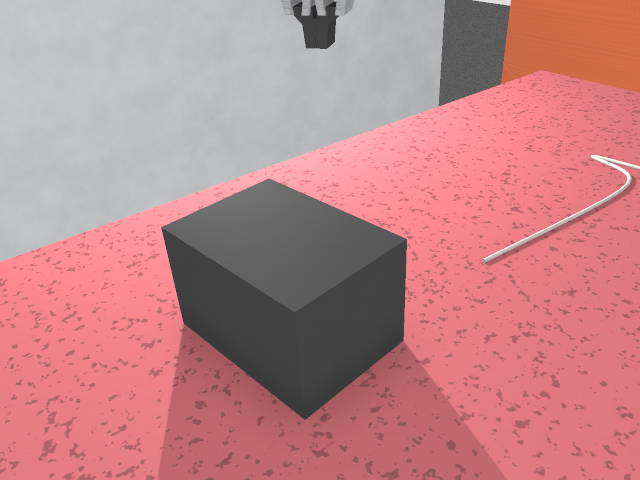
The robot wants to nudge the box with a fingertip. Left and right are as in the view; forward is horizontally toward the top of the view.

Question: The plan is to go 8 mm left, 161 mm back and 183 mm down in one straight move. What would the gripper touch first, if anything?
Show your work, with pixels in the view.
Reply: Path of the gripper's tip: (320, 45) to (322, 332)
Height above the table: 181 mm to -2 mm
After 141 mm, a finger hits the box at (299, 191).
Answer: The box
